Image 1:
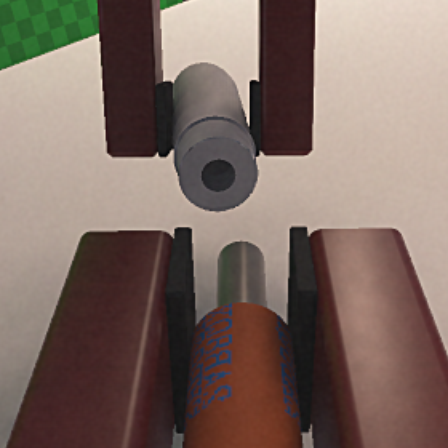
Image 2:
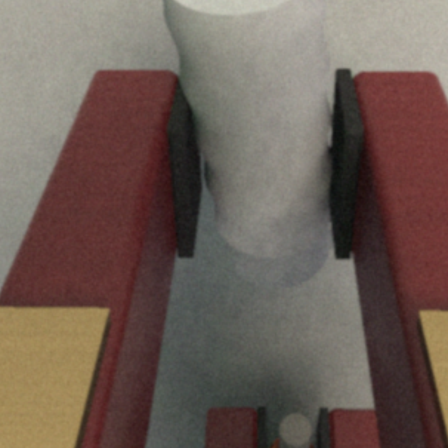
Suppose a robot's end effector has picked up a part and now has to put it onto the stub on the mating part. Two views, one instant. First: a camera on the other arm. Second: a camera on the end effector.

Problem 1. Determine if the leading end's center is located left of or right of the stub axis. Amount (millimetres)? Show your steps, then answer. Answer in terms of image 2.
Leading end at (278, 244), stub at (295, 429)
Gap along the axis ≈ 55.3 mm
Pushed straight on, it lands at (273, 382)
Its miss has a component of 24.8 px left
Scale that way ≈ 4.55 px/mm
Offset = 24.8 / 4.55 = 5.5 mm
Answer: left, 5.5 mm
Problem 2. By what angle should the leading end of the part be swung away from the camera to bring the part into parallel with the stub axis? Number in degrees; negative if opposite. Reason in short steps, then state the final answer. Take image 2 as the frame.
If it were straight, the part would be seen about 34° from end-on
It's seen about 34° from end-on
Its back end leans 34 - 34 = 0°
Answer: 0
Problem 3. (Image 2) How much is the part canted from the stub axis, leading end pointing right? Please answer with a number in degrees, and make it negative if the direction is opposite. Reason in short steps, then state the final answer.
Leading end at (278, 244)
30 mm back along its center line: (261, 119)
If it were straight, that would be at (283, 118)
The difference has a component of 21.4 px left
At about 7.48 px/mm, that's 21.4 / 7.48 = 2.9 mm
Its back end leans asin(2.9 / 30) = 6° that way, so its leading end points right
Answer: 6
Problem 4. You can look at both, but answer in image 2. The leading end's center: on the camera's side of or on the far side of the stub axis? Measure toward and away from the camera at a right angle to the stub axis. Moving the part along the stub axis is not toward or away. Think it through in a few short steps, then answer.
Image 2: leading end at (278, 244), stub at (295, 429)
Image 1: leading end at (218, 175), stub at (241, 261)
Let g be the gap along the axis, d the offset away from image 2's camera, and s the offset to the right in image 2
s ≈ -5.5 mm
In image 2 it looks 28.1 mm out along the axis: 0.34 g + 0.94 d + 0.05 s = 28.1
In image 1 it looks 18.3 mm out along the axis: 0.5 g - 0.87 d + 0.07 s = 18.3
Solving: g = 55.2 mm, d = 10.2 mm
Answer: far side
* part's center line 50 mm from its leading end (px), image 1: (204, 99)
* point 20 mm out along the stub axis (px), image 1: (240, 202)
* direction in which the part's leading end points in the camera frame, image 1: [0.09, 0.56, -0.82]
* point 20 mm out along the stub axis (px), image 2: (299, 391)
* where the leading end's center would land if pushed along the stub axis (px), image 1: (211, 321)
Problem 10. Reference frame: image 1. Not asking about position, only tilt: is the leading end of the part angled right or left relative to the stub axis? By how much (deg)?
right, 6°
